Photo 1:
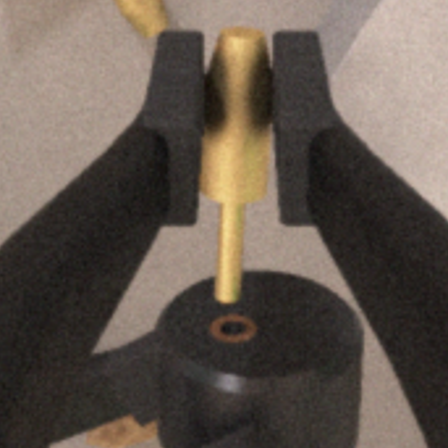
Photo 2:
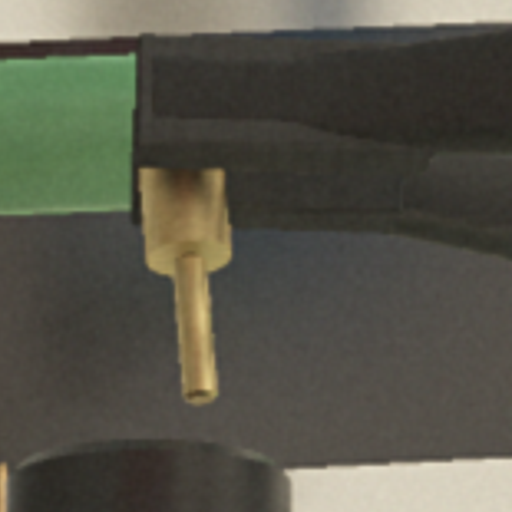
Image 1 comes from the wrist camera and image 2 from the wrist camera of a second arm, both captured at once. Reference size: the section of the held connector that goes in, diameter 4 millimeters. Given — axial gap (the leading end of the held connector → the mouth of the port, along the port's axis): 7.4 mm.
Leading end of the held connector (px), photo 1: (227, 299)
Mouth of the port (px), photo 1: (233, 328)
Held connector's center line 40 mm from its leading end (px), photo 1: (241, 48)
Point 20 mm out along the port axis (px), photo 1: (234, 215)
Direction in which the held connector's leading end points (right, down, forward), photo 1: [-0.06, 0.97, 0.24]
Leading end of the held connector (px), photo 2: (200, 400)
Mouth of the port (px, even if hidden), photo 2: (172, 463)
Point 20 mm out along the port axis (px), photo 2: (171, 300)
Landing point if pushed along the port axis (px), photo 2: (201, 461)
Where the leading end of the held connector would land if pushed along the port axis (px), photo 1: (227, 340)
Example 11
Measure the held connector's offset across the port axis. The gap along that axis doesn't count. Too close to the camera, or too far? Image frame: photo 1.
Too close.
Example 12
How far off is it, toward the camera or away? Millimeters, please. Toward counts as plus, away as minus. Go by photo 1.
+3 mm
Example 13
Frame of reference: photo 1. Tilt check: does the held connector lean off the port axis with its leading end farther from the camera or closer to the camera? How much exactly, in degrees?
Closer, 4 degrees
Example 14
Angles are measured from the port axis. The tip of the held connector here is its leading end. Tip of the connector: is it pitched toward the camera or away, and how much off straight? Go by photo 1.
Toward, 4°
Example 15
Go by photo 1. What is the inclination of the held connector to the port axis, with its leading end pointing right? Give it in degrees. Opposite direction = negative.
-3
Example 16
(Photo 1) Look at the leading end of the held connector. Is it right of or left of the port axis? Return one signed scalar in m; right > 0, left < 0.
-0.001
